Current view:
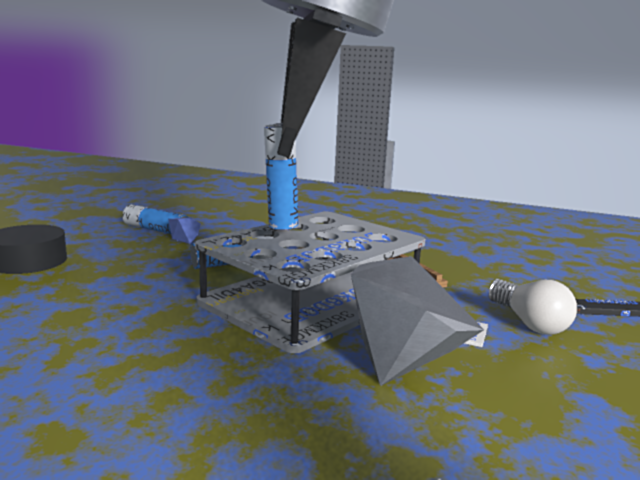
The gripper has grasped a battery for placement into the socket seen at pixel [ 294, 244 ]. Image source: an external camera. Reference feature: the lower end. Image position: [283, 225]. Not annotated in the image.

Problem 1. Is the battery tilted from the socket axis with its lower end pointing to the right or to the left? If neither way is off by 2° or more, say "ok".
right
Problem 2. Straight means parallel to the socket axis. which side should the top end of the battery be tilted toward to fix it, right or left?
right
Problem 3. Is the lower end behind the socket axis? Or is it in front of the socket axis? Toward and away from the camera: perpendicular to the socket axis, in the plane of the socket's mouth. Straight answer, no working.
behind
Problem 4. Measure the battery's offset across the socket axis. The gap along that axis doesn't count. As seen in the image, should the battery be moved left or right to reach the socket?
Right
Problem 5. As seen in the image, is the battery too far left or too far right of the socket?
Too far left
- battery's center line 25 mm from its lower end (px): [282, 190]
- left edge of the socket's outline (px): [278, 243]
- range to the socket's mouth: 38.9 cm
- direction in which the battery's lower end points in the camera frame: [0.02, 0.95, 0.32]
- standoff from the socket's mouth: 9.8 mm
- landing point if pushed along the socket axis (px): [283, 238]
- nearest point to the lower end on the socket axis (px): [294, 230]
